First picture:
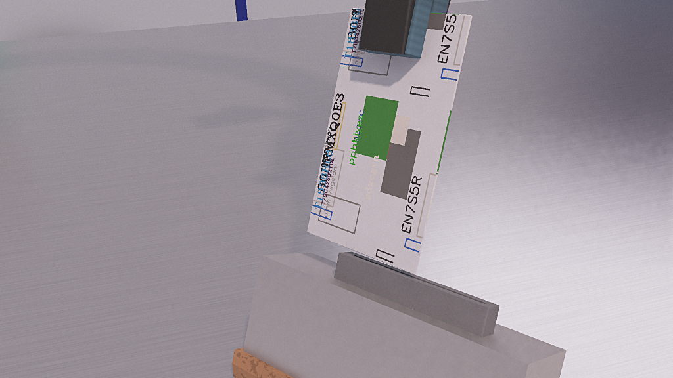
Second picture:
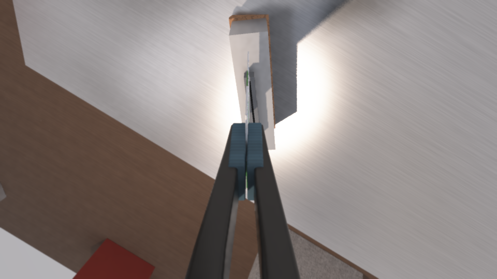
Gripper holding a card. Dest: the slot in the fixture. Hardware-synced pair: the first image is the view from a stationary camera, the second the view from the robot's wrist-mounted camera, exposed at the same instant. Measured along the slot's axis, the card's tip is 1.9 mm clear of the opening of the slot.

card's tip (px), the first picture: (357, 251)
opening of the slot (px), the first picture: (414, 277)
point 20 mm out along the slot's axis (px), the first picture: (426, 220)
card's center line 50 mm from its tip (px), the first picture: (386, 114)
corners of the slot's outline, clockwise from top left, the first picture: (352, 255), (354, 255), (484, 302), (482, 303)
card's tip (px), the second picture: (248, 85)
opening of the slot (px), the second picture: (252, 111)
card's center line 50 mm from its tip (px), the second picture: (247, 121)
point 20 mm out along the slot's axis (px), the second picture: (252, 125)
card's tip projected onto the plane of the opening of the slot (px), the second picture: (248, 84)
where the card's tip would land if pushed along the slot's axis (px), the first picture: (356, 256)
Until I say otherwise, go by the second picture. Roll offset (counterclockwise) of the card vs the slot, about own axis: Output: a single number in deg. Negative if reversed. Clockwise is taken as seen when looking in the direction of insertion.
-5.6
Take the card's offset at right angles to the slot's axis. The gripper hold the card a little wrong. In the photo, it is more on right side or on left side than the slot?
Left side
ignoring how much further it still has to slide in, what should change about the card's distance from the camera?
make it farther
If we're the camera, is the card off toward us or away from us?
toward us
